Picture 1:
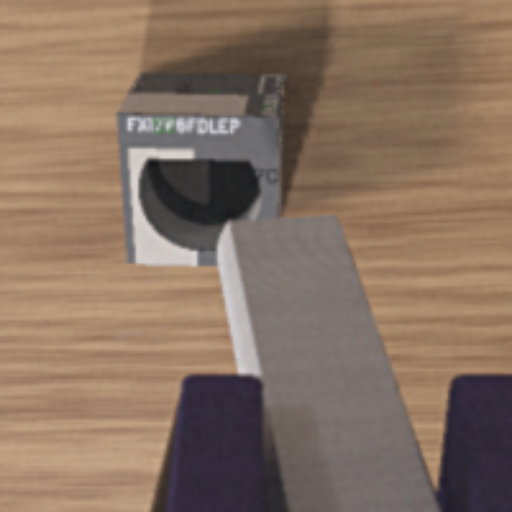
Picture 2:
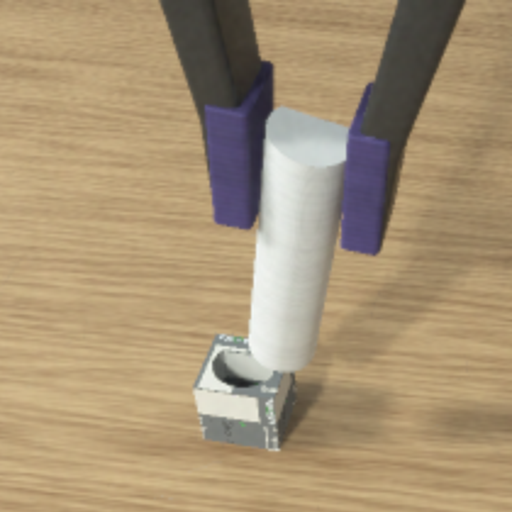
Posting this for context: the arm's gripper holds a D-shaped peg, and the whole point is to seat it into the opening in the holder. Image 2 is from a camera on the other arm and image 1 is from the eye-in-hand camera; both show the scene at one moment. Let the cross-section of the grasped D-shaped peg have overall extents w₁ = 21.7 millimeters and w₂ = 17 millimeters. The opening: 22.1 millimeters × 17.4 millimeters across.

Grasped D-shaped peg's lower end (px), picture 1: x=281, y=250
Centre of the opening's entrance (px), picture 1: x=199, y=193
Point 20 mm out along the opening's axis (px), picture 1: x=185, y=239
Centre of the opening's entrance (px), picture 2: x=244, y=365
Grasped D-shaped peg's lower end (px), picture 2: x=282, y=344
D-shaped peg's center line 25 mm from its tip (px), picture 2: x=289, y=290
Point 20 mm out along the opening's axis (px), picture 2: x=237, y=317
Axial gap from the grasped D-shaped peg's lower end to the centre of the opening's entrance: 14.7 mm
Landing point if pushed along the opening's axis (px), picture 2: x=285, y=379
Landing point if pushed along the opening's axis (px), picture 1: x=285, y=216
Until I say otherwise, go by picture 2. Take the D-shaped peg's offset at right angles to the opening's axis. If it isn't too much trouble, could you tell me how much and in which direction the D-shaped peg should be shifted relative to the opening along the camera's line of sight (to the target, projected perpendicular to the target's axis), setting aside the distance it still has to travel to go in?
8.6 mm away from the camera
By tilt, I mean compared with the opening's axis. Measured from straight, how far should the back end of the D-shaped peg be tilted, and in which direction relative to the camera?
11°, away from the camera
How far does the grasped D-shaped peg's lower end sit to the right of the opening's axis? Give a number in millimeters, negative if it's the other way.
13.4
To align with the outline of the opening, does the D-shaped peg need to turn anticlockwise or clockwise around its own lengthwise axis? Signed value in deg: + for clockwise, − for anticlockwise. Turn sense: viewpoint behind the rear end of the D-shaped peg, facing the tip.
0
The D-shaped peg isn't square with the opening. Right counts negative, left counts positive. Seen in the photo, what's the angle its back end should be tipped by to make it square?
8°
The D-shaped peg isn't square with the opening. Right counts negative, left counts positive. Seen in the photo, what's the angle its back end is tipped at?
-8°
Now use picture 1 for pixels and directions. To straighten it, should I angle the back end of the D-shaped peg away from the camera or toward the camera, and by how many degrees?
Toward the camera, 6 degrees
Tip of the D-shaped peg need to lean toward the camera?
No
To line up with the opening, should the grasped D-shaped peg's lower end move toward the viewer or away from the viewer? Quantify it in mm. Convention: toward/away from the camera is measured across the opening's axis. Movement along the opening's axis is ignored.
0.7 mm toward
